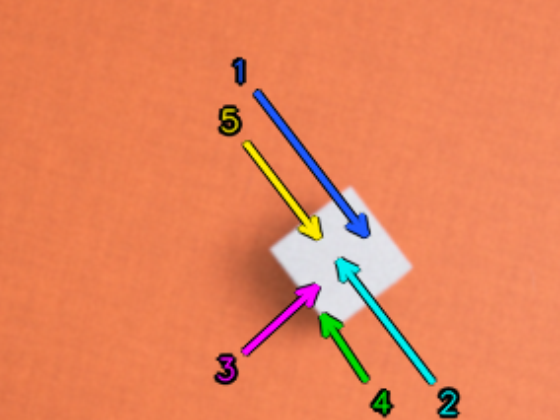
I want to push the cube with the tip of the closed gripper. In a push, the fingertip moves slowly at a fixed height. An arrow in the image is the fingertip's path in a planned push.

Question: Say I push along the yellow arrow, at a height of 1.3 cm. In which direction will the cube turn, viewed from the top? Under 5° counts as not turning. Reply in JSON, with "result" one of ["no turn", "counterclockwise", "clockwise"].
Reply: {"result": "no turn"}
